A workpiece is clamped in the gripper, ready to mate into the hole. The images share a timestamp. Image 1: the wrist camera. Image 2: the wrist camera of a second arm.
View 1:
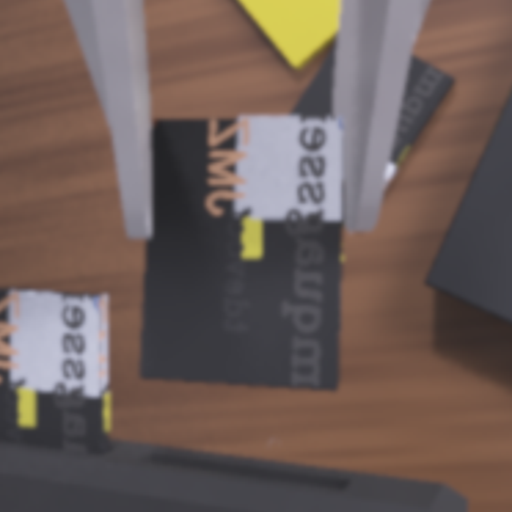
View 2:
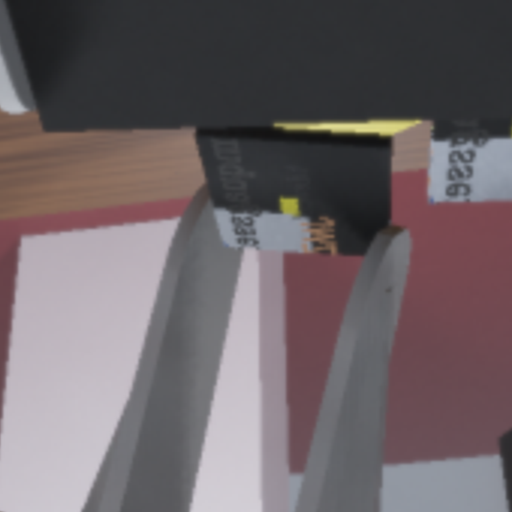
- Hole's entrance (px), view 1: [242, 470]
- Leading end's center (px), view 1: [237, 384]
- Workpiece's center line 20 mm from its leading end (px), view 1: [243, 216]
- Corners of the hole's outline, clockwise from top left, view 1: [137, 461], [151, 452], [352, 480], [343, 490]
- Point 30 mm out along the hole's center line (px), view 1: [241, 213]
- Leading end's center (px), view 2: [293, 134]
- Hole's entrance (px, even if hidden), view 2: [275, 99]
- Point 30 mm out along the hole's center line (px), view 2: [286, 251]
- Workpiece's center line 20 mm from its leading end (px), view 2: [302, 209]
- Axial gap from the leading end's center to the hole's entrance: 9.3 mm
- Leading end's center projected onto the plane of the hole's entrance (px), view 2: [289, 82]
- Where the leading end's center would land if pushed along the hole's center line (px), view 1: [237, 461]

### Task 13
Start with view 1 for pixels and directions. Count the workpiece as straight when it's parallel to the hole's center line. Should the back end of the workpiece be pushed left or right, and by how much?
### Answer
Left, 2°

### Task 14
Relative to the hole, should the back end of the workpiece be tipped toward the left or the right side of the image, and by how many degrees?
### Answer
Toward the left side, 2 degrees

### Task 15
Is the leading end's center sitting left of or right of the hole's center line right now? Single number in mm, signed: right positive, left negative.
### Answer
-0.6

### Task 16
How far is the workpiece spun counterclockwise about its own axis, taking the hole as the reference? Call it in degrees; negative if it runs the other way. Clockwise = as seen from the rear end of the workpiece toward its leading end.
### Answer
7

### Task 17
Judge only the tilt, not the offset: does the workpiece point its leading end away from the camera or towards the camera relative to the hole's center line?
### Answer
Towards

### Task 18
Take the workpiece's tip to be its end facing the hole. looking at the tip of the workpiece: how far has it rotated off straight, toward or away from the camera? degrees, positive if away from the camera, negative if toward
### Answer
-10°

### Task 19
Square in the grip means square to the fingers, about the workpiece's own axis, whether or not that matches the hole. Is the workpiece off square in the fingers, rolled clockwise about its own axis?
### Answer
Yes

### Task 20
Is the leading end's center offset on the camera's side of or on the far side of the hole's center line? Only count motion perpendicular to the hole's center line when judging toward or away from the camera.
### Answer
Far side

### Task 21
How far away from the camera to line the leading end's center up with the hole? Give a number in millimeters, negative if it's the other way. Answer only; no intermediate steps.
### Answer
-3.0
